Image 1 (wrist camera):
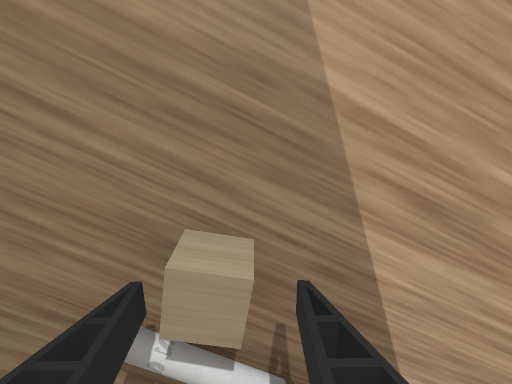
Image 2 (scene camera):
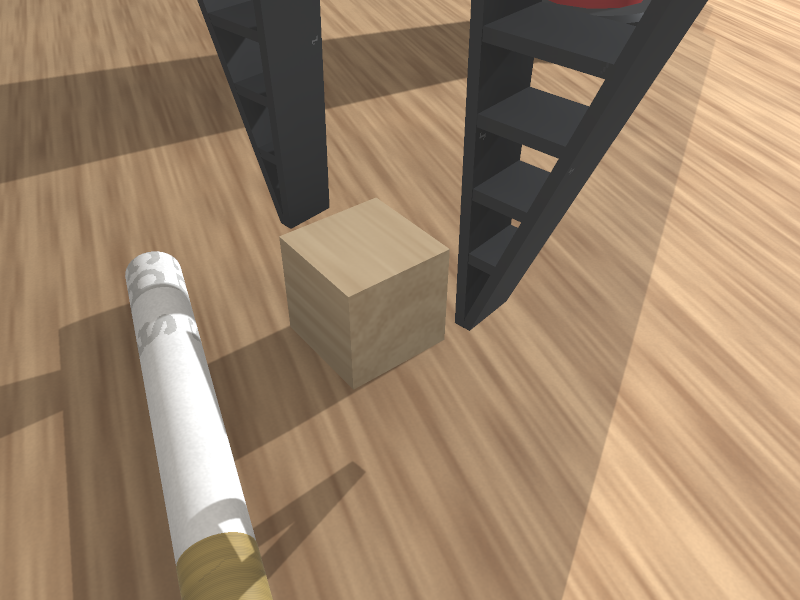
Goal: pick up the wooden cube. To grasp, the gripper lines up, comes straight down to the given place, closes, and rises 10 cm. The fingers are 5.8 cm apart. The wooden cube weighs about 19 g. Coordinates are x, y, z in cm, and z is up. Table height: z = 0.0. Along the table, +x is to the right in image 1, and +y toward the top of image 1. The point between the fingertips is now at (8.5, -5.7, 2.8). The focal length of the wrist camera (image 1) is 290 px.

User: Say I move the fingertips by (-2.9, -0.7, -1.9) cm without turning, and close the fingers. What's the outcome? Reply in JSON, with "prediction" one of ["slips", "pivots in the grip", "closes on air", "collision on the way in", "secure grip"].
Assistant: {"prediction": "collision on the way in"}

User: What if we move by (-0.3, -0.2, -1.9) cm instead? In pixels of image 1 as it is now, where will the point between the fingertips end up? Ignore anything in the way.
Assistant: (219, 272)
